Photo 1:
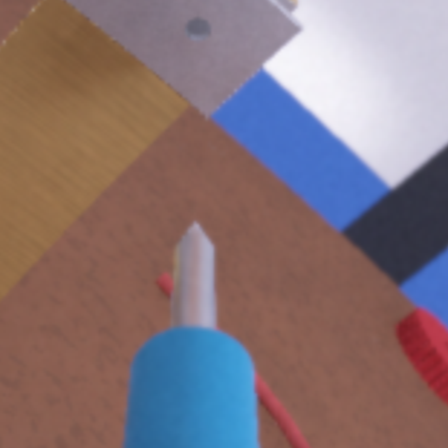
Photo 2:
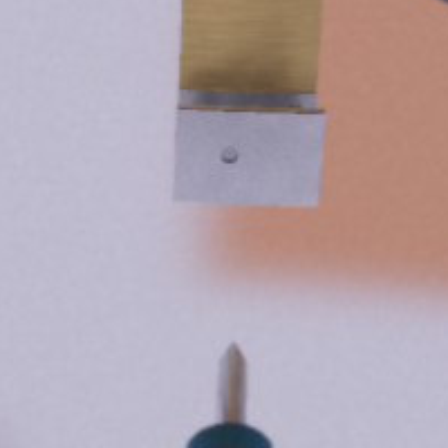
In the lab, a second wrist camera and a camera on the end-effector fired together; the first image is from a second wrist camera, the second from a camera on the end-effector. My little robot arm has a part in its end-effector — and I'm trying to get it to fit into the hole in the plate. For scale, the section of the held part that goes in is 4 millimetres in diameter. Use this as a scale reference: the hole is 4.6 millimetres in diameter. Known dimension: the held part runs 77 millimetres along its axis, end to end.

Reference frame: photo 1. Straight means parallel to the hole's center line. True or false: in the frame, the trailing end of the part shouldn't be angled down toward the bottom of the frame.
True
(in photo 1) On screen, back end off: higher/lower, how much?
Lower, 3°
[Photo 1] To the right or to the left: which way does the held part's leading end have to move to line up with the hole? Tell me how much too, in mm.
left, 1 mm
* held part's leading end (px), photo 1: (195, 225)
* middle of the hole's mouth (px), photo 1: (198, 29)
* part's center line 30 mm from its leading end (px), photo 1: (191, 391)
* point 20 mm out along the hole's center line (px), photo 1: (196, 58)
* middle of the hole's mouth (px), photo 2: (229, 155)
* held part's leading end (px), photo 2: (233, 343)
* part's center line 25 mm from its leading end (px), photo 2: (229, 441)
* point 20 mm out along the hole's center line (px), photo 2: (230, 183)
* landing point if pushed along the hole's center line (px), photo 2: (227, 157)
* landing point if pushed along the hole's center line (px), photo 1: (201, 29)
